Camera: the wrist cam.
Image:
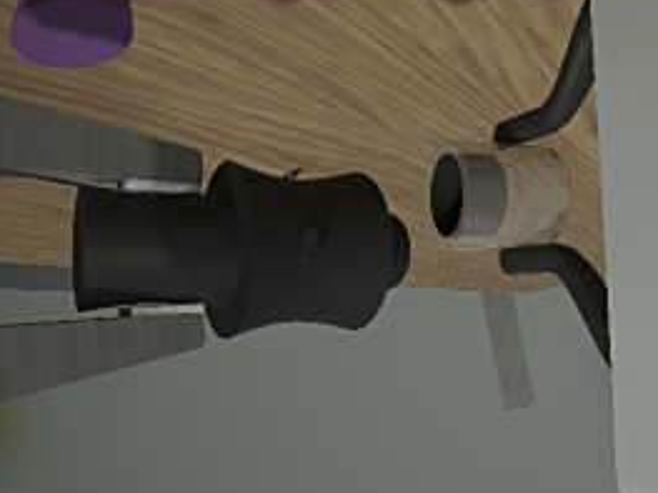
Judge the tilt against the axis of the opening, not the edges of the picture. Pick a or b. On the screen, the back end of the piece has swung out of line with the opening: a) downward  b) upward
b
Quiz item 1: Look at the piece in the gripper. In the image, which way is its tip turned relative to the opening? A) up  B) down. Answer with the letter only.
B
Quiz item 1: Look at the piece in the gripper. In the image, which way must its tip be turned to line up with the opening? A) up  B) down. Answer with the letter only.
A
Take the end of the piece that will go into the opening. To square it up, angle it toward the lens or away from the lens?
Toward the lens
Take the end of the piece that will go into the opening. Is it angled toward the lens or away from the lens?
Away from the lens
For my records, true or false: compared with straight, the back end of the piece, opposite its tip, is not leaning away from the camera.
True
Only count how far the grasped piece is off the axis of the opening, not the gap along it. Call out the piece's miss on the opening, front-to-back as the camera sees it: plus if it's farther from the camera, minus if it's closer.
+6.5 mm
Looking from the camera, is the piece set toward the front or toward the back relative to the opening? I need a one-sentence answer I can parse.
It is set toward the back.
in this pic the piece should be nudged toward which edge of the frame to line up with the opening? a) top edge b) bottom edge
a
